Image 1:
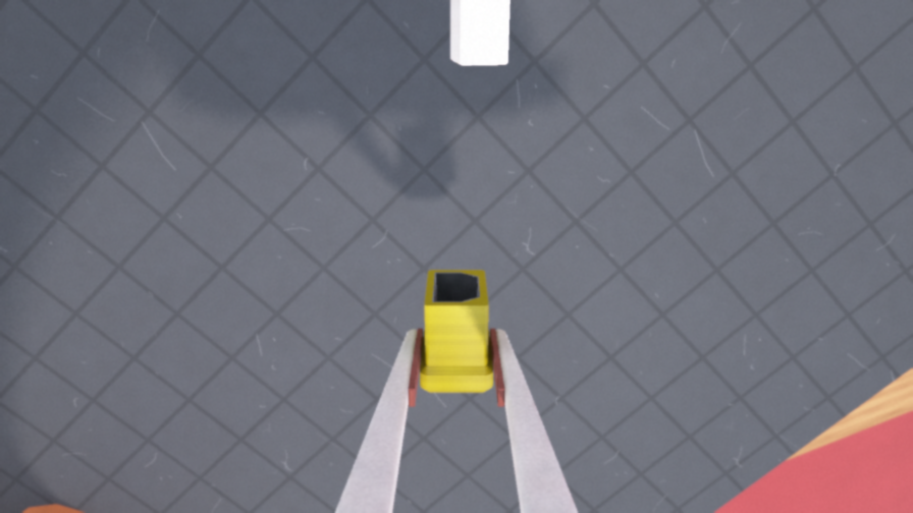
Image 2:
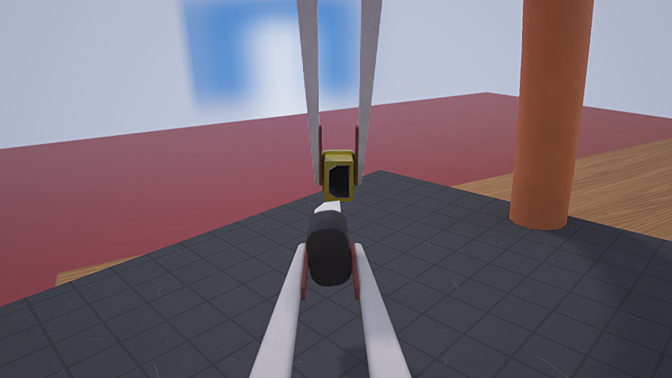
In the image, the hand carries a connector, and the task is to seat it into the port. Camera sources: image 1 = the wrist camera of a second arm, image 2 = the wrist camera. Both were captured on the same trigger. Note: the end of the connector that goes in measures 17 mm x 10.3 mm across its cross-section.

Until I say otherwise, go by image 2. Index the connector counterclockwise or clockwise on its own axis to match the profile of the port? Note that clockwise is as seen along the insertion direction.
Clockwise

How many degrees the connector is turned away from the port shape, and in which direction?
7° counterclockwise
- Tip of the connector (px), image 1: [478, 62]
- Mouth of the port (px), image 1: [456, 286]
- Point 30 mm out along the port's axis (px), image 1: [456, 168]
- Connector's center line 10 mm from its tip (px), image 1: [479, 13]
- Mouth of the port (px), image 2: [339, 181]
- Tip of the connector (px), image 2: [329, 221]
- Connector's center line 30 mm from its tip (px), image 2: [329, 253]
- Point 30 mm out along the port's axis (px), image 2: [340, 199]
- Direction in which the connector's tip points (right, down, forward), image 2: [-0.01, -0.29, 0.96]
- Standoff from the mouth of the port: 53 mm
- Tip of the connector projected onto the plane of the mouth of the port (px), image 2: [329, 185]
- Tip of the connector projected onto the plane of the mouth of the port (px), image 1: [475, 283]

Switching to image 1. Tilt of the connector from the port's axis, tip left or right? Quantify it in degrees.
0°

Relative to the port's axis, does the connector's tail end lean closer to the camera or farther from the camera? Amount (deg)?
0°

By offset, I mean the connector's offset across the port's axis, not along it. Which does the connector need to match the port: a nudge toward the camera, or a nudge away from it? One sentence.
It needs a nudge toward the camera.

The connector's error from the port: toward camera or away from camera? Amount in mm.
Away from camera, 2 mm.
